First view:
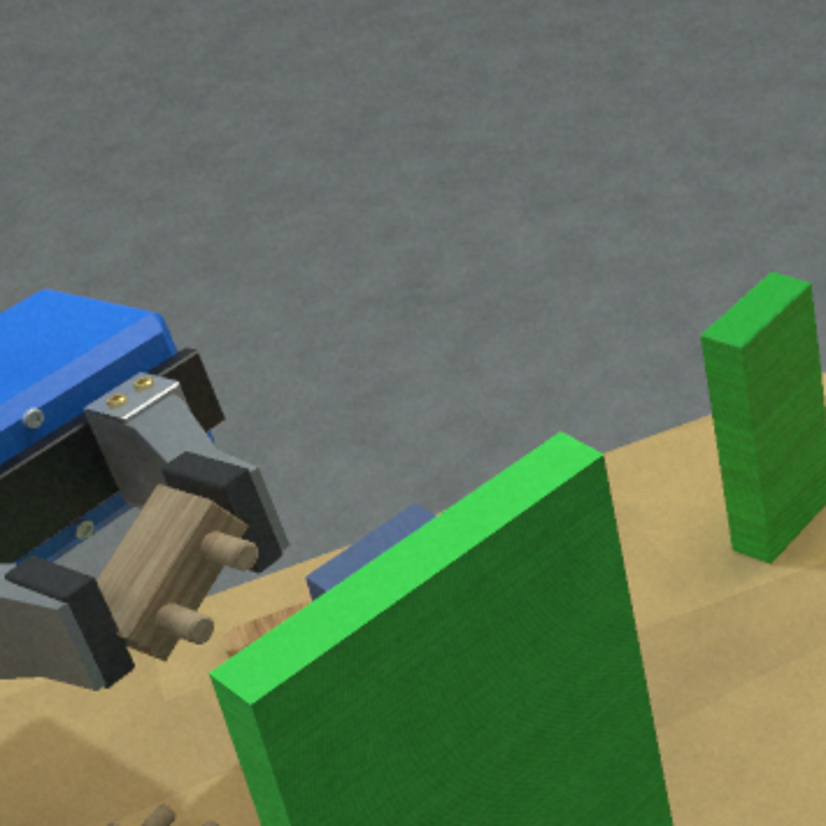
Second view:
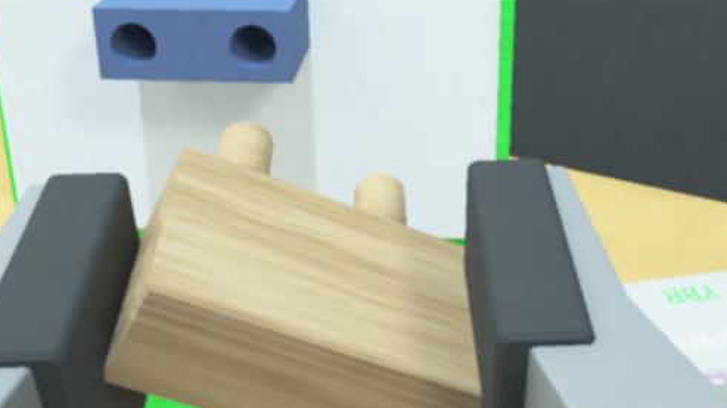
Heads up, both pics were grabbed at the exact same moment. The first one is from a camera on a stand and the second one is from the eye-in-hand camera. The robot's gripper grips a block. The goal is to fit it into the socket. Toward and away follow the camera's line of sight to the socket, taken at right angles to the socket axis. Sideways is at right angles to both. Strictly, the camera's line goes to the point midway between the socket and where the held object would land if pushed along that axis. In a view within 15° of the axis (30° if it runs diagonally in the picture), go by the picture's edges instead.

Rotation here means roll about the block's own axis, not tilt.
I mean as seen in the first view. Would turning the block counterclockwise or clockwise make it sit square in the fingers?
Clockwise
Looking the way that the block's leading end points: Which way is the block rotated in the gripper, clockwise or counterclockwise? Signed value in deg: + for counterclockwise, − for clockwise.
-27.6
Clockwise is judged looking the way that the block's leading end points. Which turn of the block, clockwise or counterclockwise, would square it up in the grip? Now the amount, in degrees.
27.6° counterclockwise
